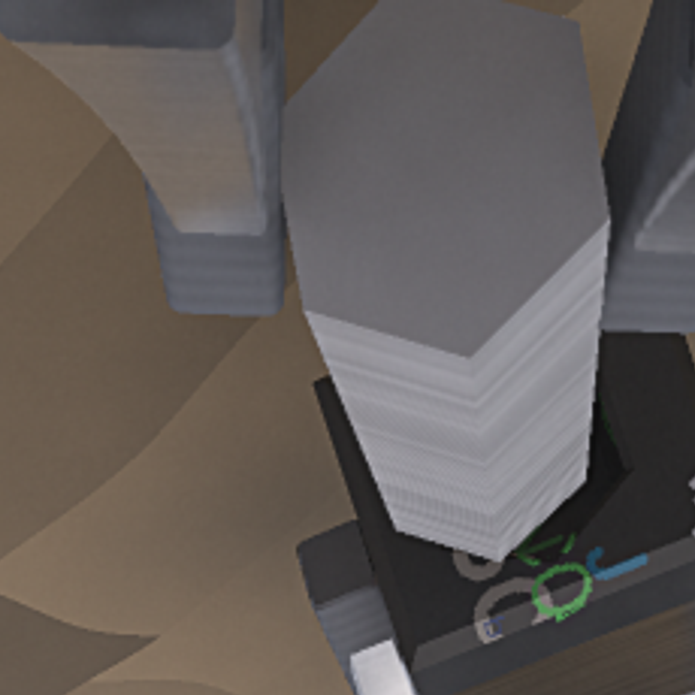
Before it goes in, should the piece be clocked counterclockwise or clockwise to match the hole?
counterclockwise
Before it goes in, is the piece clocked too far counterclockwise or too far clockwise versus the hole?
clockwise
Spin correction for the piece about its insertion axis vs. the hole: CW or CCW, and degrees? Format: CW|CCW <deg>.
CCW 8.4
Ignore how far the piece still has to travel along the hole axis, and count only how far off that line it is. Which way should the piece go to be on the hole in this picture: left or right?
right
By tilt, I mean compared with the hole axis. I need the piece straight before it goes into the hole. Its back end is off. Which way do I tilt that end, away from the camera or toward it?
Away from the camera.
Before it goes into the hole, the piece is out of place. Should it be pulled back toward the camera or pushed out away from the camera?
Pushed out
